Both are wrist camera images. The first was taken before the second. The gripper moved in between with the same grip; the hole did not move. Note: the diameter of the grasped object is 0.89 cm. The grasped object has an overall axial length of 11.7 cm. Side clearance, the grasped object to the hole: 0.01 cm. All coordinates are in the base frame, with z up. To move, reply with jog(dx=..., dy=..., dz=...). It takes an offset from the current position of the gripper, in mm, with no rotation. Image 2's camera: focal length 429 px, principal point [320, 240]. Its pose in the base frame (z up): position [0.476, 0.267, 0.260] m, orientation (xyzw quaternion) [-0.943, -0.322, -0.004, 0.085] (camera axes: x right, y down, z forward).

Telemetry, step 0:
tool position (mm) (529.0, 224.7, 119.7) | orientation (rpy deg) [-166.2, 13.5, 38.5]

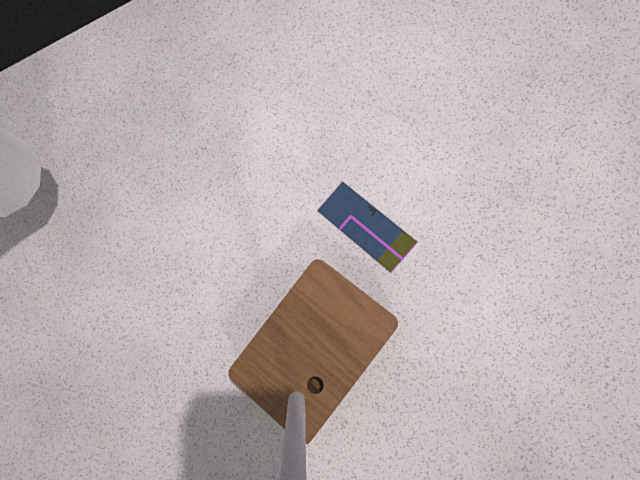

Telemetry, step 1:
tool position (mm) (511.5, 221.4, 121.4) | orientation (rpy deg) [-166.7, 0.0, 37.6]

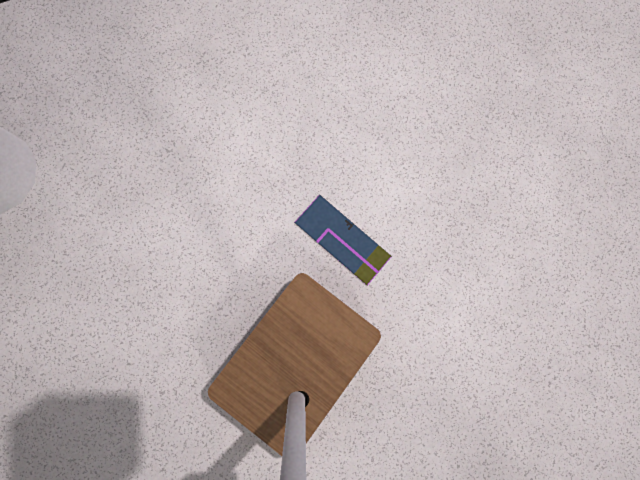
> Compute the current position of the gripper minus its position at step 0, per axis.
(-17.5, -3.3, 1.7)
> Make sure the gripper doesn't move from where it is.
jog(dx=0.0, dy=0.0, dz=0.0)
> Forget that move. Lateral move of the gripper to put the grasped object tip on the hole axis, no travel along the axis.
jog(dx=1.8, dy=1.4, dz=0.0)
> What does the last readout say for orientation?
[-166.7, 0.0, 37.6]
